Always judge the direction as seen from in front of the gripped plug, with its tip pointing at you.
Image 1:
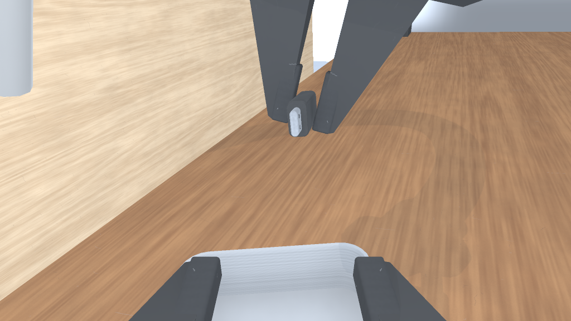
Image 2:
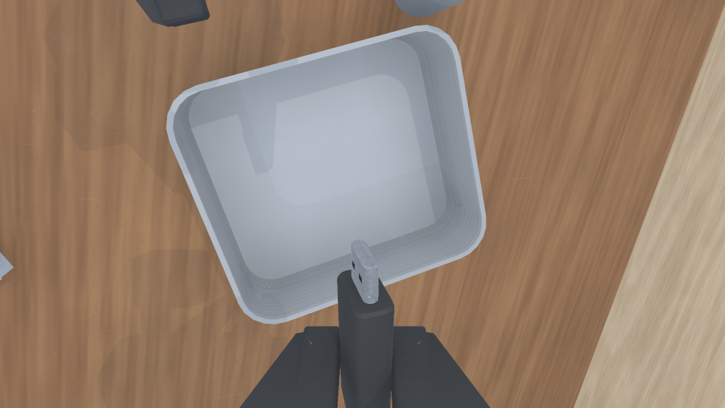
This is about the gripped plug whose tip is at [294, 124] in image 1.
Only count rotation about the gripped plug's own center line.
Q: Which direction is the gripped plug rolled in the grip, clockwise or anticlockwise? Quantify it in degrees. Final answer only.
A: 18 degrees anticlockwise

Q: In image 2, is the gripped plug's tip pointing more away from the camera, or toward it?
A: toward

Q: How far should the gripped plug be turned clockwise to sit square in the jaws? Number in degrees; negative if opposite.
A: +18
